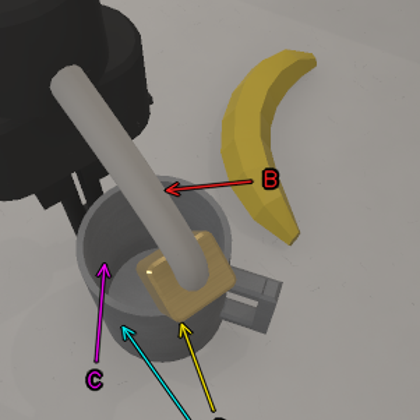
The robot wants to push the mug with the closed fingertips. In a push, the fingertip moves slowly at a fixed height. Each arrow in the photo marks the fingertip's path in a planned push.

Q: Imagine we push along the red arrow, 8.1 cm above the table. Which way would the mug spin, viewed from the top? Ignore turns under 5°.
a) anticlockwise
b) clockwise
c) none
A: a
